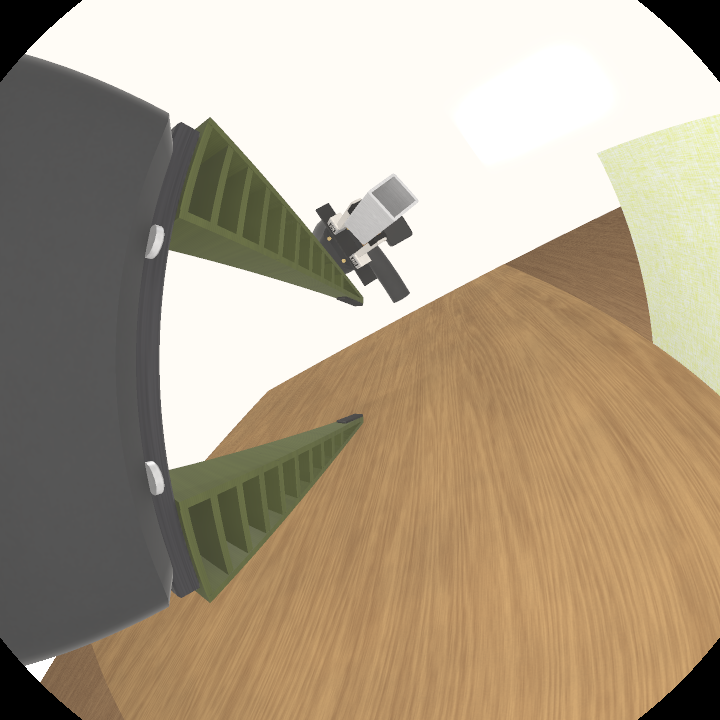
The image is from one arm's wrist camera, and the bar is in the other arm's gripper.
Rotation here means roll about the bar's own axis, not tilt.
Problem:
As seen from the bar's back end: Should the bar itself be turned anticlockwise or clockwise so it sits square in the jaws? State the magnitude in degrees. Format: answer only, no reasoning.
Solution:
11 degrees anticlockwise

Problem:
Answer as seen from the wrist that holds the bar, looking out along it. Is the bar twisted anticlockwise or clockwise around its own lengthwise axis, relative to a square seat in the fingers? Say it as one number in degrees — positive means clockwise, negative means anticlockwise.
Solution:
11

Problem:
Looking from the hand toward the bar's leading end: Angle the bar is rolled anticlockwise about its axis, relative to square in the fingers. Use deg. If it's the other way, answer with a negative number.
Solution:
-11

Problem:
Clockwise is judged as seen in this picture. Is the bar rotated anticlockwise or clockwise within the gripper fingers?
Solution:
Anticlockwise
